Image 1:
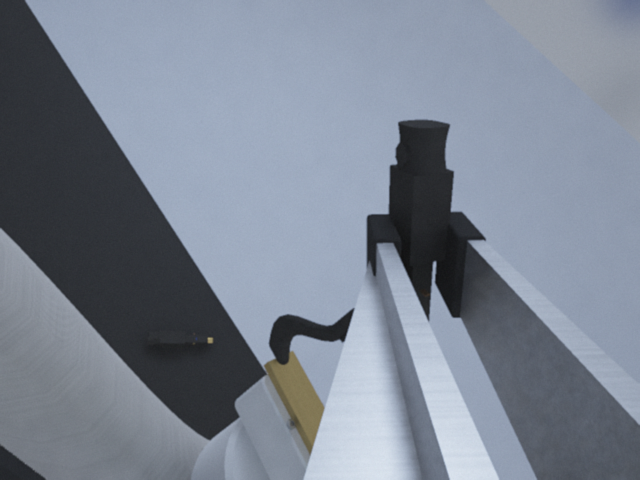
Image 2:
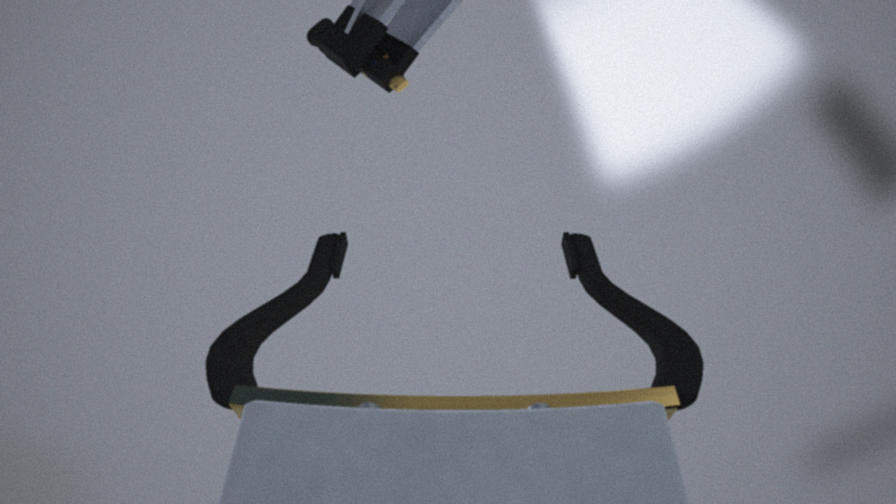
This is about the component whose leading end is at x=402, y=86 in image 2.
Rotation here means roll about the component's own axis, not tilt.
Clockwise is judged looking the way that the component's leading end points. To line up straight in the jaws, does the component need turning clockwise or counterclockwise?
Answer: clockwise
